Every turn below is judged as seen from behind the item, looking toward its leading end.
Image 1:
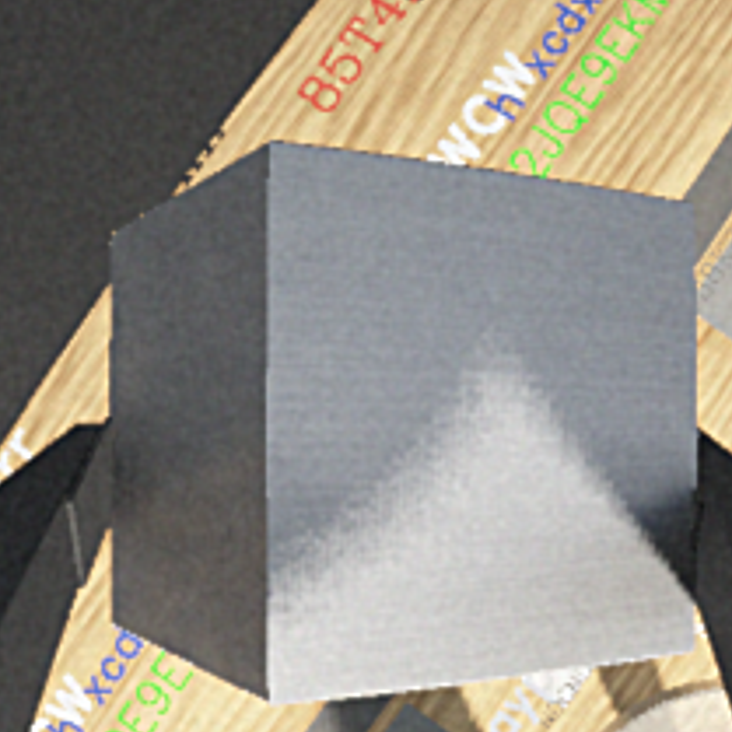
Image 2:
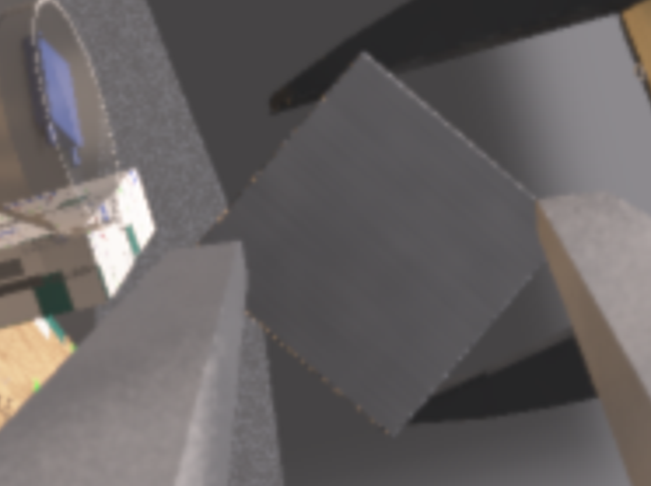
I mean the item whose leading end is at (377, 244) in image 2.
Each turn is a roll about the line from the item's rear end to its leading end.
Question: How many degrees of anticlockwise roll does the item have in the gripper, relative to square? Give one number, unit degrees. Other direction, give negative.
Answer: -29
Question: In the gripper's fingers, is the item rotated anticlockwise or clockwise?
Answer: Clockwise
